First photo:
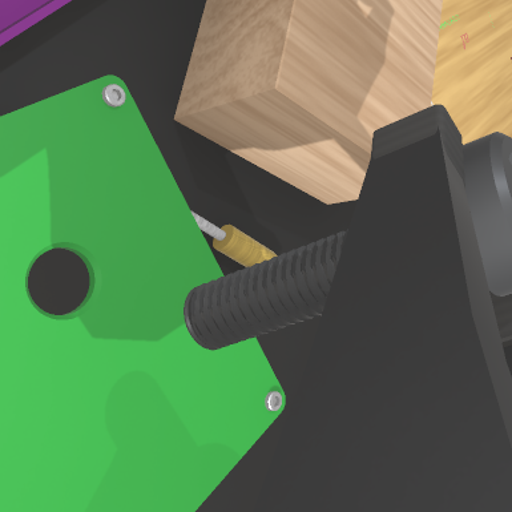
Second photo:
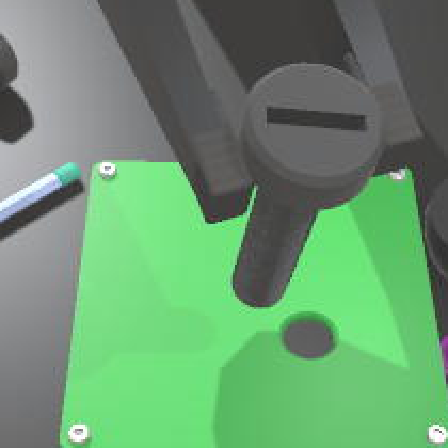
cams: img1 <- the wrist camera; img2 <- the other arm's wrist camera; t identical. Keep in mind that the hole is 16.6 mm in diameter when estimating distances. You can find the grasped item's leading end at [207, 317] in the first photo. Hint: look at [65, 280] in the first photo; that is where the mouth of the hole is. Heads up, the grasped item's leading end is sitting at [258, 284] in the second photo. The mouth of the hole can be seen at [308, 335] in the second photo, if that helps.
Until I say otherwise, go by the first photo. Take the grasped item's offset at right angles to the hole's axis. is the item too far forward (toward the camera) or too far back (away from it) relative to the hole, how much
too far back, 14.6 mm

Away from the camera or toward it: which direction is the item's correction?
Toward the camera.

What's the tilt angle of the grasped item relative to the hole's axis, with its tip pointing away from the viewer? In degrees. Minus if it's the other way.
-10

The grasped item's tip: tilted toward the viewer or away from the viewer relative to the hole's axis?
Toward

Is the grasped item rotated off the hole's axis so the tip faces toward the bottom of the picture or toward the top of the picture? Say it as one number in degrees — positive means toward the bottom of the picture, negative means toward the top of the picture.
12

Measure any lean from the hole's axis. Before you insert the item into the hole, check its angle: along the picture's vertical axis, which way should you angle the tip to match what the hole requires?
Up
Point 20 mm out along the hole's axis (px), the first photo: [113, 274]
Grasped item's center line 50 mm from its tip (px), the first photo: [389, 253]
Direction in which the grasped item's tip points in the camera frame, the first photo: [-0.87, 0.33, 0.36]
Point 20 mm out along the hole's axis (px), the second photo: [314, 295]
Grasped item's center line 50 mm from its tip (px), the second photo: [289, 196]
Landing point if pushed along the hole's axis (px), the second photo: [253, 353]
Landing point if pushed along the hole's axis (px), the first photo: [121, 322]
